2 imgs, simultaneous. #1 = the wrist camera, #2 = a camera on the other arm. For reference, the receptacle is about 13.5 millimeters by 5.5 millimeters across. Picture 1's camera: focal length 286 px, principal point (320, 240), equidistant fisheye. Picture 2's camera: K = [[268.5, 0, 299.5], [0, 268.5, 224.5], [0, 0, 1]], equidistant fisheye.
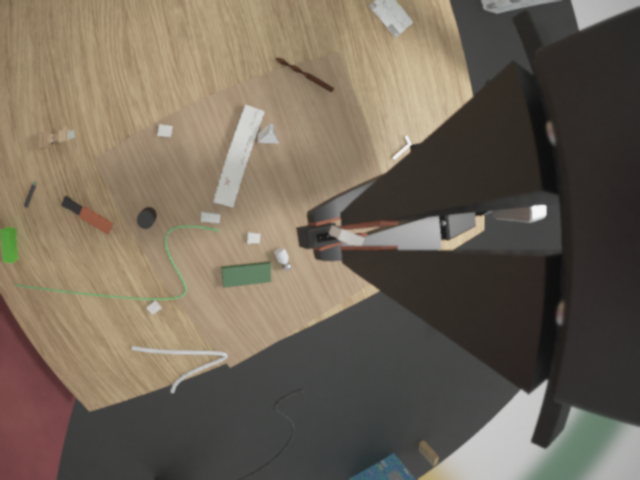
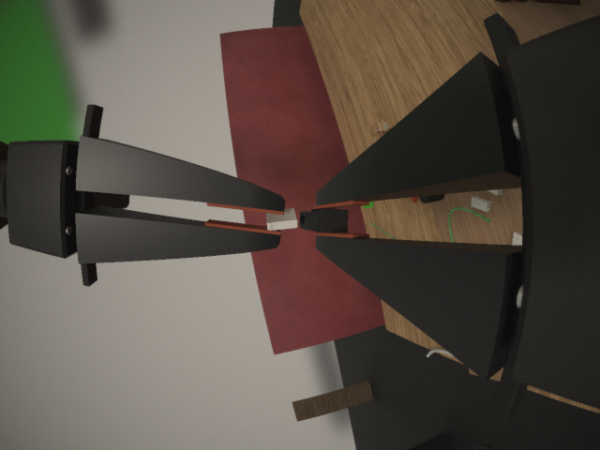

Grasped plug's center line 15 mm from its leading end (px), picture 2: (269, 220)
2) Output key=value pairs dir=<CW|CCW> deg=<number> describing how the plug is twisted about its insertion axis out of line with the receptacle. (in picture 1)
dir=CW deg=29
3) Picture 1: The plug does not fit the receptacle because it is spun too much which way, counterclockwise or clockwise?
clockwise
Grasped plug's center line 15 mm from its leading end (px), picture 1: (350, 238)
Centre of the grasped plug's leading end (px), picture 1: (339, 233)
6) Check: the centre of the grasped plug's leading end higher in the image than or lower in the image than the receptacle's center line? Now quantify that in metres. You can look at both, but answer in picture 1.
Higher, 0.003 m
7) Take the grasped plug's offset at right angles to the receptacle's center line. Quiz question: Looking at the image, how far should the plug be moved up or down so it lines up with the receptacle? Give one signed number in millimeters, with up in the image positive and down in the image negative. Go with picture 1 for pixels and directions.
-3 mm
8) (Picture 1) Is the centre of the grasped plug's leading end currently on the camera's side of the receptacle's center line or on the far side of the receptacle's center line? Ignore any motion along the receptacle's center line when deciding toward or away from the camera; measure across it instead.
Far side
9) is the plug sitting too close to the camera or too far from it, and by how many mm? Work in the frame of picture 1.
too far from the camera, 5 mm
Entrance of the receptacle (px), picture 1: (327, 236)
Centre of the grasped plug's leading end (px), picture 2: (296, 217)
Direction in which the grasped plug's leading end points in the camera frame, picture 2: [0.99, -0.10, 0.10]
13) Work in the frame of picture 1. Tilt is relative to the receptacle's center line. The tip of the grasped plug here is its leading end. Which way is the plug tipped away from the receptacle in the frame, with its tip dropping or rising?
rising
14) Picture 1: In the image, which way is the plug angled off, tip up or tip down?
Tip up
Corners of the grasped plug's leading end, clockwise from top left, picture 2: (294, 208), (297, 219), (297, 227), (294, 215)
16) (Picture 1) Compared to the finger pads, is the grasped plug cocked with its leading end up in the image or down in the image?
Up
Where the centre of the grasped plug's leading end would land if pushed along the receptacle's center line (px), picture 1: (336, 232)
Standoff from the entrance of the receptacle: 0.005 m
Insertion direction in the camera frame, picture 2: [0.98, 0.01, 0.19]
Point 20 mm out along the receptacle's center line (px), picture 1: (343, 239)
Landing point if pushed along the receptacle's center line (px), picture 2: (304, 217)
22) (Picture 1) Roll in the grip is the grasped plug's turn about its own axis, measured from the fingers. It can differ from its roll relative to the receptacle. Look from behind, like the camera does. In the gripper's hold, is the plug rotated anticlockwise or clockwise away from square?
It's rotated clockwise by 20 degrees.
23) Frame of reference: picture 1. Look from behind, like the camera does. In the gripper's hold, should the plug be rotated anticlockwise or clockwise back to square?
It should be rotated anticlockwise by 20 degrees.
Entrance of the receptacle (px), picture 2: (302, 220)
